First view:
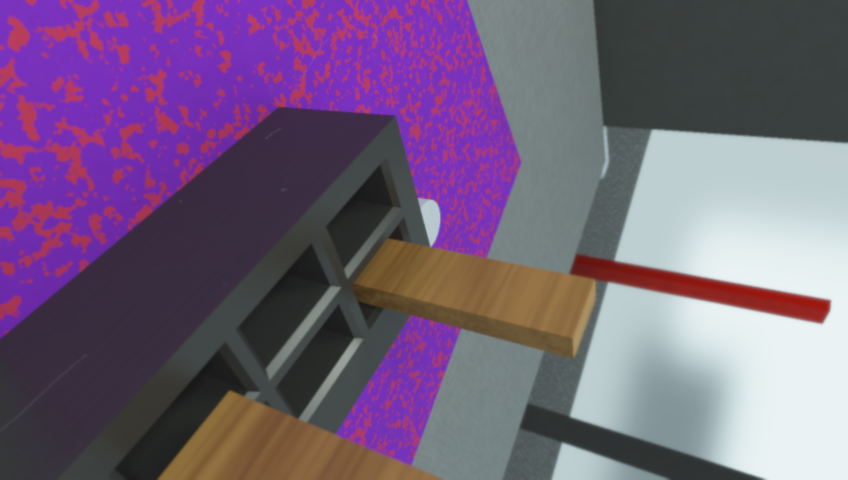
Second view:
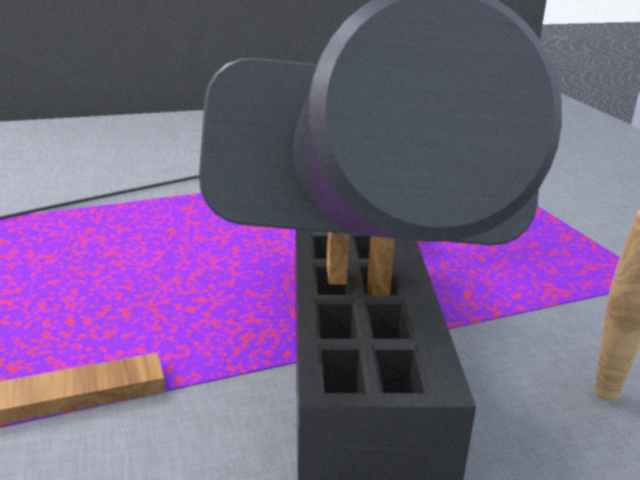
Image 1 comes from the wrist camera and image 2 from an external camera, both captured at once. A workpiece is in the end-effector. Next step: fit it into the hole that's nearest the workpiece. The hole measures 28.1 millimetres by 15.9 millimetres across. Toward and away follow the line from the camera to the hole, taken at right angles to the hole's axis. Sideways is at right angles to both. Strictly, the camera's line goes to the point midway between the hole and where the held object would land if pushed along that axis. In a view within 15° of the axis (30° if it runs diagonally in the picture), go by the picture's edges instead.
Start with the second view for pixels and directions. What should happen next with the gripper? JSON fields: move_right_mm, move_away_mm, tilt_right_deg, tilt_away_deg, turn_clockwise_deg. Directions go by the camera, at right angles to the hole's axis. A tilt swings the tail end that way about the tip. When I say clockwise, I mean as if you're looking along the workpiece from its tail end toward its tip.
{"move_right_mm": -1.5, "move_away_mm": 1.2, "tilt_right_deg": 0, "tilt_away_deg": 0, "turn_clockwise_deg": 0}
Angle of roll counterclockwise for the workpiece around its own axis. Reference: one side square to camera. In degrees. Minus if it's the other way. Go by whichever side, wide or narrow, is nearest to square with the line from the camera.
5
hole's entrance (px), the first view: (194, 428)
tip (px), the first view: (204, 443)
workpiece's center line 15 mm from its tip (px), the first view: (258, 469)
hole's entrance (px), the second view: (332, 277)
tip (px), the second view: (336, 273)
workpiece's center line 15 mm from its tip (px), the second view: (337, 245)
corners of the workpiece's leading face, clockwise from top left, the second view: (326, 262), (343, 263), (346, 284), (328, 284)
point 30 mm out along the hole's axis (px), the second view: (335, 222)
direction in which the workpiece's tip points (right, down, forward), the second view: [-0.03, 0.88, 0.47]
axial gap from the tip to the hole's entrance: 3 mm
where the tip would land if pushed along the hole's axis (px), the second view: (336, 279)
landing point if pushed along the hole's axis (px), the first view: (193, 437)
